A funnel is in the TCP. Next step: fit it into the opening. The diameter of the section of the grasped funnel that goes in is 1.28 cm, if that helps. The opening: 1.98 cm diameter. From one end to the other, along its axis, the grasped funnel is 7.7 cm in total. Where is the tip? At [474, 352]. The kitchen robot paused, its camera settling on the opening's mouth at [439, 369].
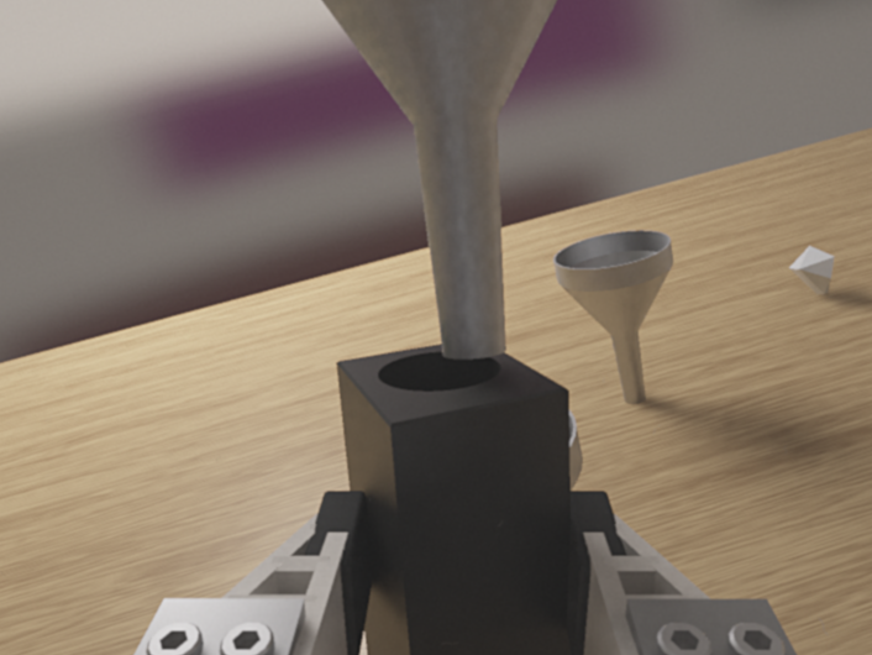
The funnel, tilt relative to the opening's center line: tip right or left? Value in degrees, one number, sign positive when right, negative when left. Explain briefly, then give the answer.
Tip at [474, 352]
50 mm back along its center line: [447, 25]
If it were straight, that would be at [457, 17]
The difference has a component of 10.2 px left
At about 6.84 px/mm, that's 10.2 / 6.84 = 1.5 mm
Its tail end leans asin(1.5 / 50) = 2° that way, so its tip points right
Answer: 2
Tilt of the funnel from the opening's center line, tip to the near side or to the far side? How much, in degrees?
near side, 6°
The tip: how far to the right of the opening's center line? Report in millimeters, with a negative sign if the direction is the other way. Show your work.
Tip at [474, 352], opening at [439, 369]
Gap along the axis ≈ 2.4 mm
Pushed straight in, it lands at [475, 366]
Its miss has a component of 35.9 px right
Scale that way ≈ 6.18 px/mm
Offset = 35.9 / 6.18 = 5.8 mm
Answer: 5.8
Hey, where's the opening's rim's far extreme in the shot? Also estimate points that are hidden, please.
[439, 351]
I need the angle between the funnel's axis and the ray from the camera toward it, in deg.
79°
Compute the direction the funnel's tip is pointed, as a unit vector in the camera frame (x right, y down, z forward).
[0.08, 0.98, 0.16]
